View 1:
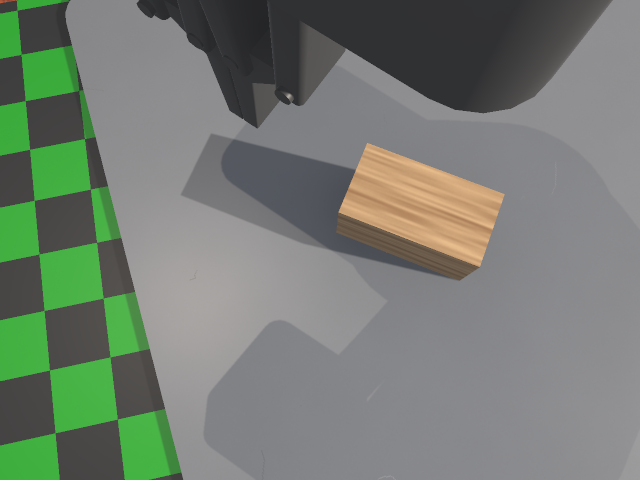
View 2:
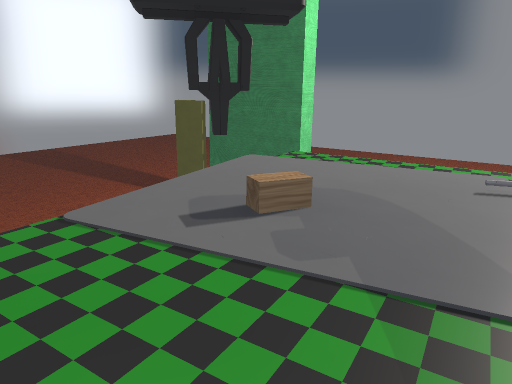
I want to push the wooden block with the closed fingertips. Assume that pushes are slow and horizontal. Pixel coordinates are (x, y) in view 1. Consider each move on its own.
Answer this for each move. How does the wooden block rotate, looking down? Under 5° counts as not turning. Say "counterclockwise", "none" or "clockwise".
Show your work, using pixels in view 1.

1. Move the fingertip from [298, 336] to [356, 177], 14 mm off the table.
Center of mass: [415, 214]
Looking along the push, its line passes 27 mm left of the center of mass.
Pushing on the left turns it clockwise.
Answer: clockwise

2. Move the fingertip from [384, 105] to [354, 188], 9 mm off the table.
Center of mass: [415, 214]
Looking along the push, its line passes 27 mm right of the center of mass.
Pushing on the right turns it counterclockwise.
Answer: counterclockwise

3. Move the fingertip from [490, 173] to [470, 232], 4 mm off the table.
Center of mass: [415, 214]
Looking along the push, its line passes 24 mm left of the center of mass.
Pushing on the left turns it clockwise.
Answer: clockwise

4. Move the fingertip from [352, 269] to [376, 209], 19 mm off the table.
Center of mass: [415, 214]
Looking along the push, its line passes 15 mm left of the center of mass.
Pushing on the left turns it clockwise.
Answer: clockwise

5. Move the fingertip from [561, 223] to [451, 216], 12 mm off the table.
Center of mass: [415, 214]
Looking along the push, its line passes 1 mm right of the center of mass.
That leaves almost no lever to turn it.
Answer: none
